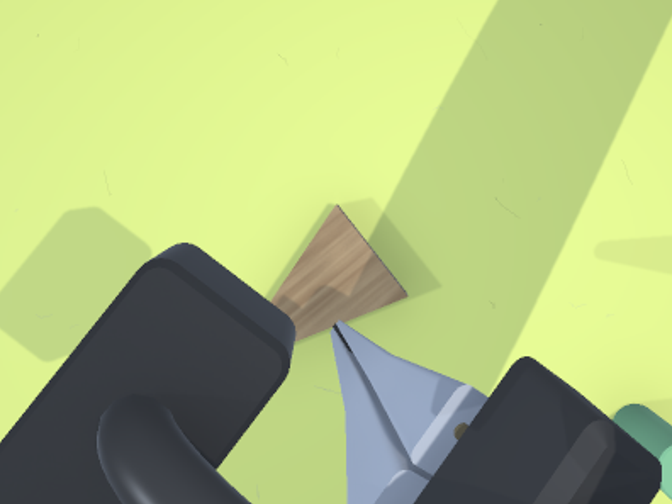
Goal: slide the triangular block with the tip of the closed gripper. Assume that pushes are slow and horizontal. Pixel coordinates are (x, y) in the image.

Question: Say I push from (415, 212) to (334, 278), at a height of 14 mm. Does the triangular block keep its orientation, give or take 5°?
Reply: Yes
